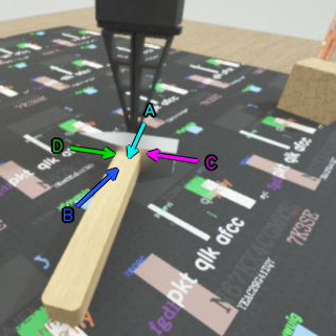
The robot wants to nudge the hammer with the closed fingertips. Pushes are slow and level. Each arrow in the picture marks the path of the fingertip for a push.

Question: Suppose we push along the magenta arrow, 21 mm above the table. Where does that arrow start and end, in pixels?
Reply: From (196, 160) to (149, 153)

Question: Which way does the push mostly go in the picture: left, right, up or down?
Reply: left

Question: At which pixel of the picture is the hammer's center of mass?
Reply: (132, 157)

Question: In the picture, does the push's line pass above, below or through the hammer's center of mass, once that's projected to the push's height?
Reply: Through it

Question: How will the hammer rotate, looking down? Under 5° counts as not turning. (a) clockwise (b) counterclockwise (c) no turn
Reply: c
